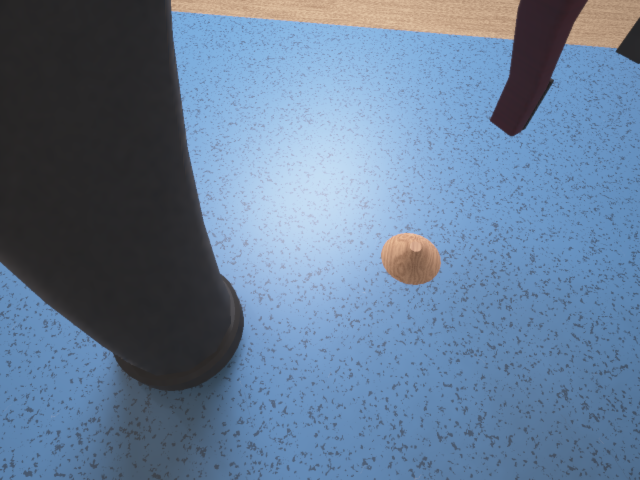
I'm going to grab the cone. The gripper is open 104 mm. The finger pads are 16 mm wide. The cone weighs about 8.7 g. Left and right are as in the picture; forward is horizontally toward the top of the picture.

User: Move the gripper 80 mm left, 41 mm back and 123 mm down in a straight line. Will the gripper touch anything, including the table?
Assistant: No
